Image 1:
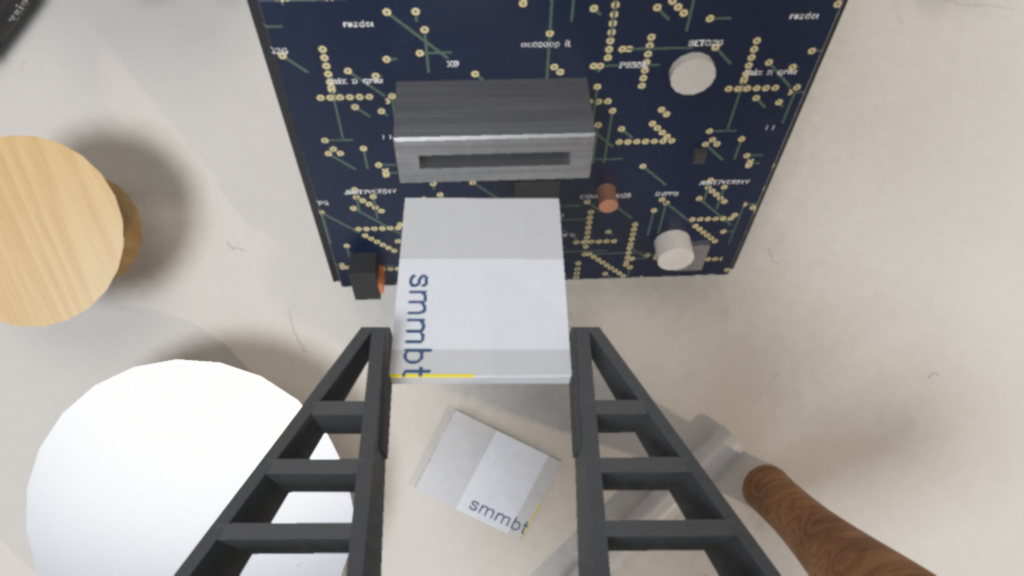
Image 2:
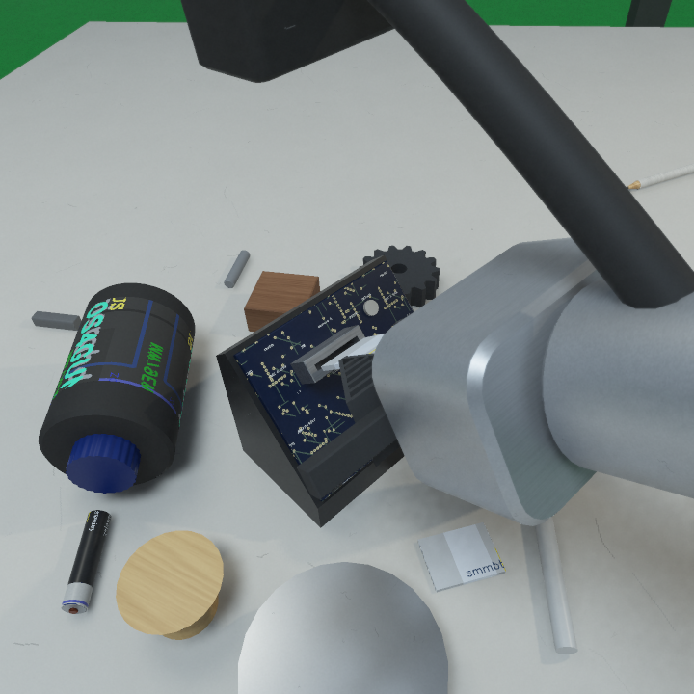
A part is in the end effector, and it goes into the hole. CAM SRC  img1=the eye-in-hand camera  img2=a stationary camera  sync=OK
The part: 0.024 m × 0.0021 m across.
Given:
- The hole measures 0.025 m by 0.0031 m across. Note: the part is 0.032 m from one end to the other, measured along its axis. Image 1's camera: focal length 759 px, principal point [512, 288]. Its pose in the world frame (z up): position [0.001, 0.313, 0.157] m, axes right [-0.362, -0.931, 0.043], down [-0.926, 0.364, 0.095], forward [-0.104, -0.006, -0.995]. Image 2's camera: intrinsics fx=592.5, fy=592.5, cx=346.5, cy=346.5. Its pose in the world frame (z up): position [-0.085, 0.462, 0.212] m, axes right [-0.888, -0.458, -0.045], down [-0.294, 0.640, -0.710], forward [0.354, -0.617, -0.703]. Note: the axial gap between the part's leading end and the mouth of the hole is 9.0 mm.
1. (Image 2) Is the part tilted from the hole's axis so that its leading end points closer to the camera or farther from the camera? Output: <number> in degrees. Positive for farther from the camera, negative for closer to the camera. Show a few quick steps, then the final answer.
Leading end at [343, 354]
20 mm back along its center line: [367, 350]
If it were straight, that would be at [368, 350]
The difference has a component of 1.7 px closer to the camera
At about 2.19 px/mm, that's 1.7 / 2.19 = 0.8 mm
Its rear end leans asin(0.8 / 20) = 2° that way, so its leading end points farther from the camera
=> 2
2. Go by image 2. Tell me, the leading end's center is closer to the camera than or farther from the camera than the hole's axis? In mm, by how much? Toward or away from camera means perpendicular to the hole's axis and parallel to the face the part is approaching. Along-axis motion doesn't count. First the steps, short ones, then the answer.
Image 2: leading end at [343, 354], hole at [337, 353]
Image 1: leading end at [482, 201], hole at [495, 160]
Let g be the gap along the axis, d the offset away from image 2's camera, and s the offset downward in image 2
s ≈ 0.9 mm
In image 2 it looks 2.4 mm out along the axis: 0.48 g + 0.88 d = 2.4
In image 1 it looks 6.4 mm out along the axis: 0.71 g + 0.29 d + 0.64 s = 6.4
Solving: g = 9.1 mm, d = -2.2 mm
=> Closer, 2.2 mm
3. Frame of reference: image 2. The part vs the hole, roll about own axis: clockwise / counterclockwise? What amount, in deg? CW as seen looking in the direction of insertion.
Clockwise, 1°
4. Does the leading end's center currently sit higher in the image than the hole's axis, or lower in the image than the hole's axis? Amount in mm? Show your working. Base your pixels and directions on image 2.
Leading end at [343, 354], hole at [337, 353]
Gap along the axis ≈ 9.0 mm
Pushed straight in, it lands at [333, 355]
Its miss has a component of 2.0 px down in the image
Scale that way ≈ 2.31 px/mm
Offset = 2.0 / 2.31 = 0.9 mm
=> Lower, 0.9 mm
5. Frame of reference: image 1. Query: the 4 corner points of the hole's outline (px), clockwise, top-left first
[418, 155], [571, 151], [570, 164], [419, 168]
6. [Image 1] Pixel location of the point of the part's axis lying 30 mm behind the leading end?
[480, 367]
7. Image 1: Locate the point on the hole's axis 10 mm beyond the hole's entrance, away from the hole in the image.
[497, 206]
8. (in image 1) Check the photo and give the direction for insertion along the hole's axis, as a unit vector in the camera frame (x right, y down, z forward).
[-0.05, -0.82, 0.57]
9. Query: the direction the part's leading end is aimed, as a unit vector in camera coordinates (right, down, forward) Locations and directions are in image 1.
[-0.02, -0.81, 0.59]
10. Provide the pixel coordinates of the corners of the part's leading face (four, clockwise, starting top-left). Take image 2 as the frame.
[320, 366], [363, 337], [366, 342], [323, 371]
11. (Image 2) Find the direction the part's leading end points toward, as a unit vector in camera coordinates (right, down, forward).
[-0.46, 0.09, 0.89]
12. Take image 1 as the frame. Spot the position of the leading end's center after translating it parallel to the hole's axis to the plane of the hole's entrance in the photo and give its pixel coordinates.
[480, 160]
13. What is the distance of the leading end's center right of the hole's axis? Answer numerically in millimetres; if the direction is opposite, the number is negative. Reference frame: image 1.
-2.4
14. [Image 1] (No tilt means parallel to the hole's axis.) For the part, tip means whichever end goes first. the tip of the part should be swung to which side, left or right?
left
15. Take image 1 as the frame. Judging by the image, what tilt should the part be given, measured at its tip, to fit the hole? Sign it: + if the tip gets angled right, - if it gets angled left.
-2°
